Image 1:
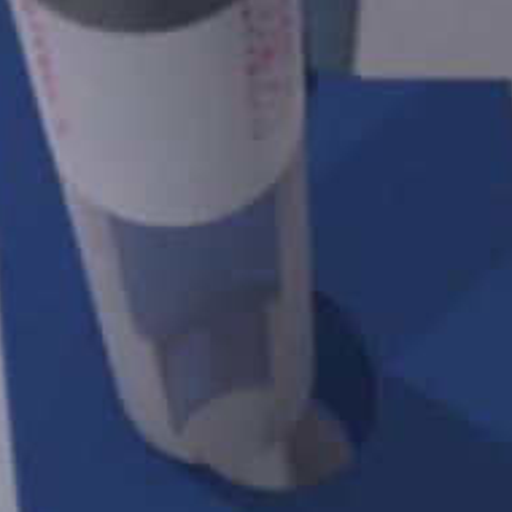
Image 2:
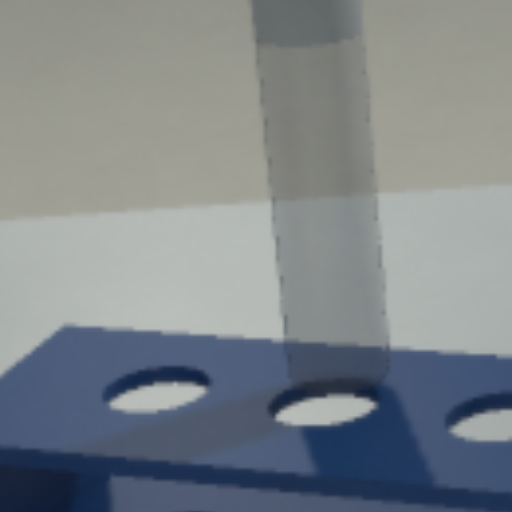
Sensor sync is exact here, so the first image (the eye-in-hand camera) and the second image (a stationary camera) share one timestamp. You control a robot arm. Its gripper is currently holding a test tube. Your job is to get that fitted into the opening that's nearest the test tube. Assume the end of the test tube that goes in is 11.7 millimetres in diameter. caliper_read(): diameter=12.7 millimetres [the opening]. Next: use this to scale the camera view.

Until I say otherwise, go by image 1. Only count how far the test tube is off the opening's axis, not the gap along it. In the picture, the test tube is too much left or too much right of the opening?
Too much left
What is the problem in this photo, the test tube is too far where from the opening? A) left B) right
A
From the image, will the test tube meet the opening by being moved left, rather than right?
No
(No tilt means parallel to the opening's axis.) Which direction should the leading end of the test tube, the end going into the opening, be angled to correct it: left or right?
left
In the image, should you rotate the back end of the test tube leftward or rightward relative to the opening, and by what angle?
Rightward, 4°
